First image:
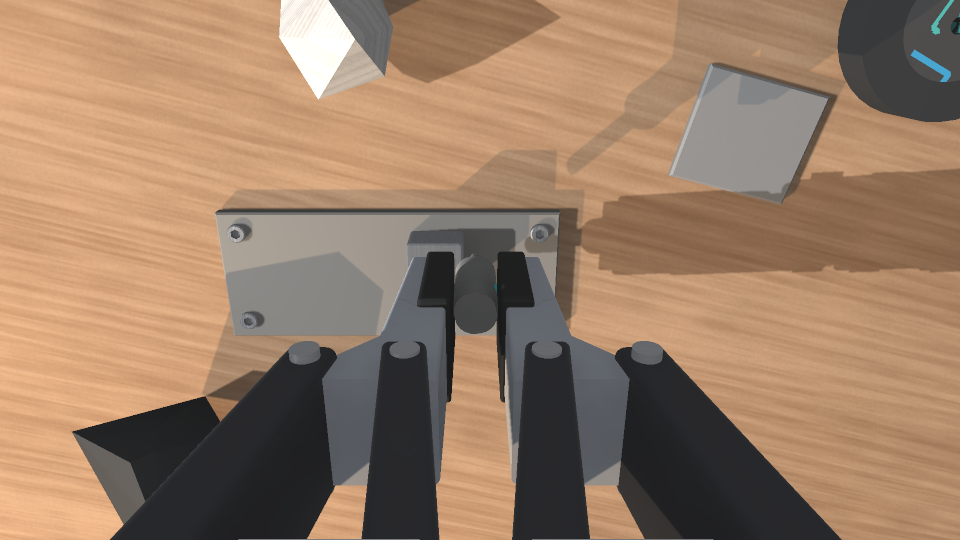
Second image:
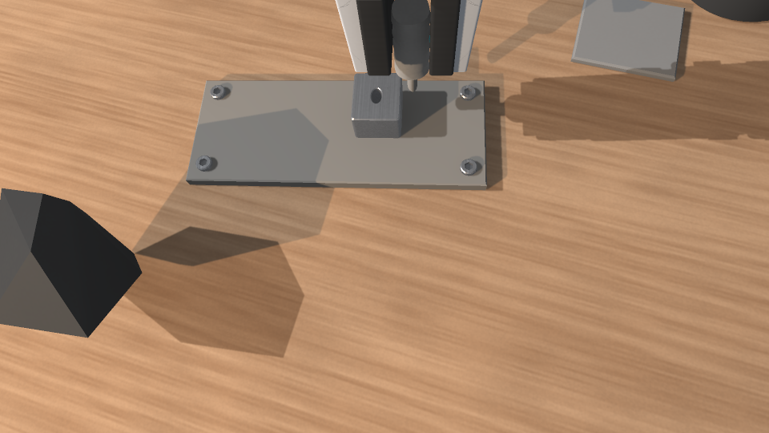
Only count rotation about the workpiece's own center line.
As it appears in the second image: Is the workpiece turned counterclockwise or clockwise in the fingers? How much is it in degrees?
Counterclockwise, 8 degrees

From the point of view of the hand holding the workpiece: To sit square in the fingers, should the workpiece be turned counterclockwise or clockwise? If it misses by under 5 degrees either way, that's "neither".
Clockwise
